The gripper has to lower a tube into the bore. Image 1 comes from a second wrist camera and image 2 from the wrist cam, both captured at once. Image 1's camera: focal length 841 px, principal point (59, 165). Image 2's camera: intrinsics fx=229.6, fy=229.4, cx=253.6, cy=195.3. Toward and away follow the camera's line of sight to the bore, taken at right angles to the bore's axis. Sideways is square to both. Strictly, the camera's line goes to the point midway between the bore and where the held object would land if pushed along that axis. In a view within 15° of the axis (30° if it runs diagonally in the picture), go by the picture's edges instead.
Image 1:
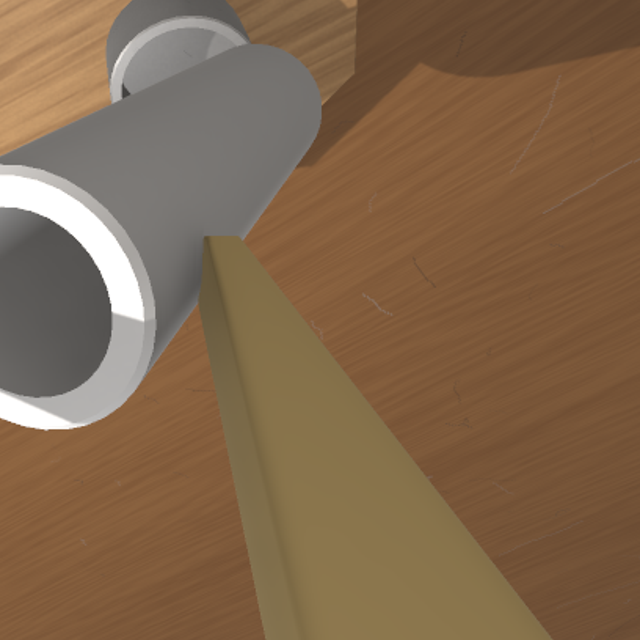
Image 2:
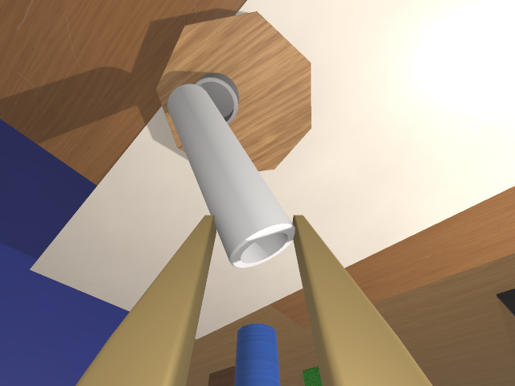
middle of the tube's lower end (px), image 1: (254, 109)
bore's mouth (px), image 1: (186, 88)
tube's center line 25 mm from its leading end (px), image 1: (221, 136)
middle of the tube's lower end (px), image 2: (190, 105)
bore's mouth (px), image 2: (213, 104)
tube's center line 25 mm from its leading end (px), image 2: (202, 130)
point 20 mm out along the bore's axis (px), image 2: (207, 114)
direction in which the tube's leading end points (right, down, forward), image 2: [-0.42, -0.72, 0.56]
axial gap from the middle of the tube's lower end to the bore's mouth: 7.0 mm
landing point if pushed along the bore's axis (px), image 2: (192, 102)
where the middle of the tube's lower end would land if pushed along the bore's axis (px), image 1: (247, 93)
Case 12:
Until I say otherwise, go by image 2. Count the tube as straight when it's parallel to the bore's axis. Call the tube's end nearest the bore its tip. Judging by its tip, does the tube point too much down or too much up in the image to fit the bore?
up
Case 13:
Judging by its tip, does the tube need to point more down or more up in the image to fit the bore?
down
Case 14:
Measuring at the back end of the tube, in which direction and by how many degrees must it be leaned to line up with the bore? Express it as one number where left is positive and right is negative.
+25°
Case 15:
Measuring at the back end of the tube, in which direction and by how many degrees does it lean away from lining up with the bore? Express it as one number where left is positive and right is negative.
-25°
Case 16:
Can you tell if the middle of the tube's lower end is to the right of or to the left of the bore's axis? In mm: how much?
left, 12.0 mm
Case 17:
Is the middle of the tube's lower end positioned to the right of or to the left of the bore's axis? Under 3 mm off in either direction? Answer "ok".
left
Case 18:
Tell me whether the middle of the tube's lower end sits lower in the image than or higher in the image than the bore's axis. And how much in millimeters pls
higher, 1.1 mm
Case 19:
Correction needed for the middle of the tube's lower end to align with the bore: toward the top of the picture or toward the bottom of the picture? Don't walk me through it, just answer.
down
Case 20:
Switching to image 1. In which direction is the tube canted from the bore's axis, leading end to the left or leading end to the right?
right
